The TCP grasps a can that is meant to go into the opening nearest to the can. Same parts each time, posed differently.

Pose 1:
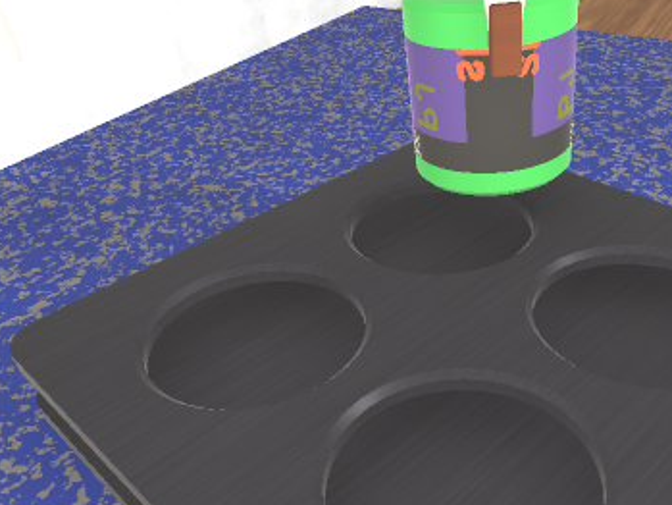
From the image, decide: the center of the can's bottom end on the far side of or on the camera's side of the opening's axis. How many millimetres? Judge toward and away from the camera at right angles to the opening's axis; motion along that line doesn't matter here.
18.8 mm to the far side
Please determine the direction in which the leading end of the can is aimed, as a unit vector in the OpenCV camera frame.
[0.09, 0.79, 0.61]
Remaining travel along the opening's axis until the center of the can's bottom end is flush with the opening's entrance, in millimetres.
11.3 mm

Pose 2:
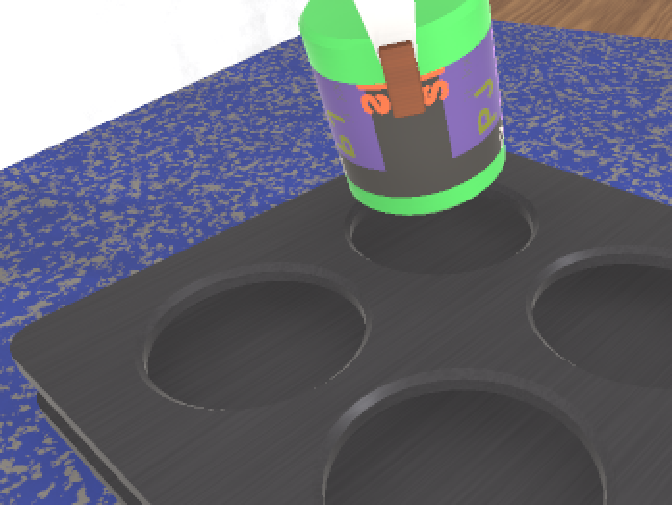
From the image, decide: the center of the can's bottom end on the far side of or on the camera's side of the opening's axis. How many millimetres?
7.2 mm to the far side
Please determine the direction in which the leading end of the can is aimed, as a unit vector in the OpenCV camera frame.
[0.19, 0.65, 0.73]
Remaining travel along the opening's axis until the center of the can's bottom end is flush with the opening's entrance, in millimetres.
15.8 mm

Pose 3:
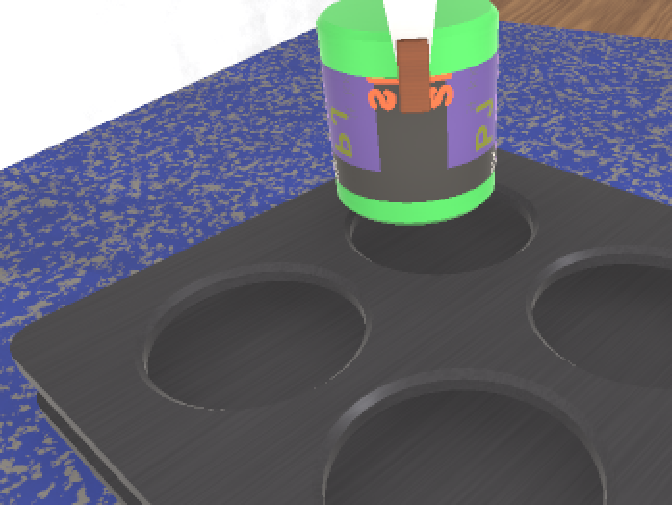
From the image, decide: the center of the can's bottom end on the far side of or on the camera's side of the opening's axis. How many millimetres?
6.9 mm to the far side
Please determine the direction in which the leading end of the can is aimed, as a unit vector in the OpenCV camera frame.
[0.05, 0.79, 0.62]
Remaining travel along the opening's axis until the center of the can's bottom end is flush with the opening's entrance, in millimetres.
8.3 mm
